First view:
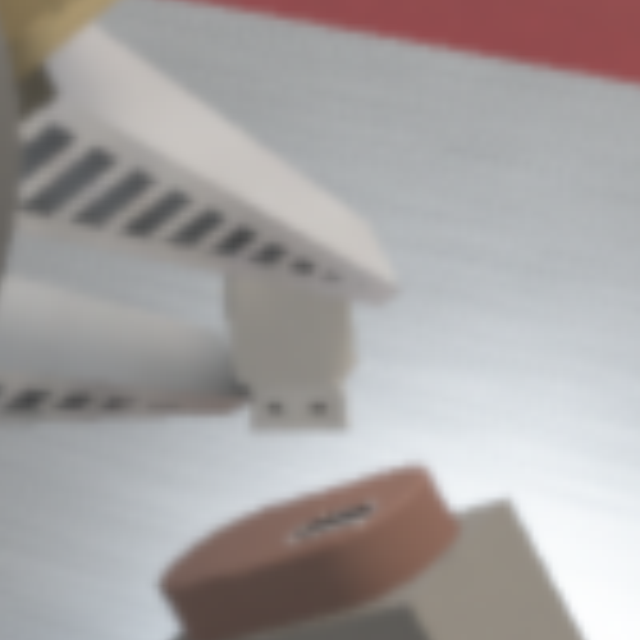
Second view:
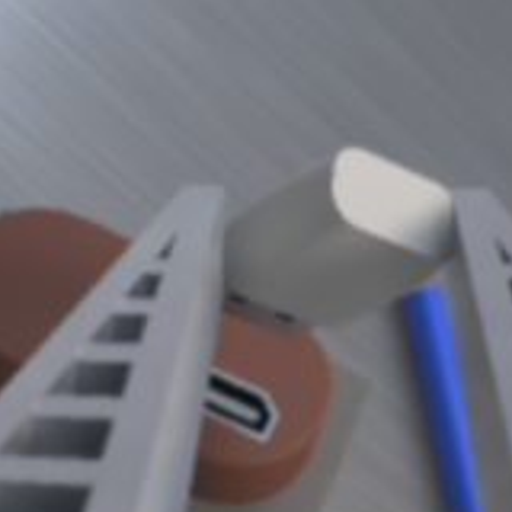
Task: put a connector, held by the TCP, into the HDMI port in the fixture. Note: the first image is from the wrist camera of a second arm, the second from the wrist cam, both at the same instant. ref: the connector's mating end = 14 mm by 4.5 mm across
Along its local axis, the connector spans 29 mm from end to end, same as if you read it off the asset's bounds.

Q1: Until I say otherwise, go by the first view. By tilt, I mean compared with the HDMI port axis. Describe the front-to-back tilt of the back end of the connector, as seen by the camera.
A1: Leaning toward the camera
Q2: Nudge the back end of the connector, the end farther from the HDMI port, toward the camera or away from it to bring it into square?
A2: Away from it
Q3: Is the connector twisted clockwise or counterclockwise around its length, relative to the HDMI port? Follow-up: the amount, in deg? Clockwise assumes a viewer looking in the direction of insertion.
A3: Counterclockwise, 22.2°
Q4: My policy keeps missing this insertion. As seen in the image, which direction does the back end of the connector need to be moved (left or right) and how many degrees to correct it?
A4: Left, 19.6 degrees
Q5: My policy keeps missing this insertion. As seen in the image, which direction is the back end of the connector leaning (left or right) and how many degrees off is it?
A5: Right, 19.6 degrees
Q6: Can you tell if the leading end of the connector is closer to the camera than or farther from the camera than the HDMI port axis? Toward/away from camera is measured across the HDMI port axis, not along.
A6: Farther
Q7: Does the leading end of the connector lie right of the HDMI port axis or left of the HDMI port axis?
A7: Right
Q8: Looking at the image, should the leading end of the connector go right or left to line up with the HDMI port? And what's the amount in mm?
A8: Left, 2.5 mm
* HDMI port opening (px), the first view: [335, 520]
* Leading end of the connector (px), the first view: [302, 426]
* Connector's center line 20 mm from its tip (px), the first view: [287, 300]
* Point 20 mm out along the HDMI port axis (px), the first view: [267, 400]
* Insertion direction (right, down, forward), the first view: [0.48, 0.86, 0.16]
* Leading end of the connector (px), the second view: [243, 303]
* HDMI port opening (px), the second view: [215, 393]
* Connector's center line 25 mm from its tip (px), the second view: [376, 218]
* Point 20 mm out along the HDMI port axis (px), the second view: [237, 295]
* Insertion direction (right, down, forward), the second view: [-0.19, 0.72, 0.67]
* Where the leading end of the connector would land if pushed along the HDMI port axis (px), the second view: [227, 369]
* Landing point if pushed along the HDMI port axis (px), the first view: [348, 507]
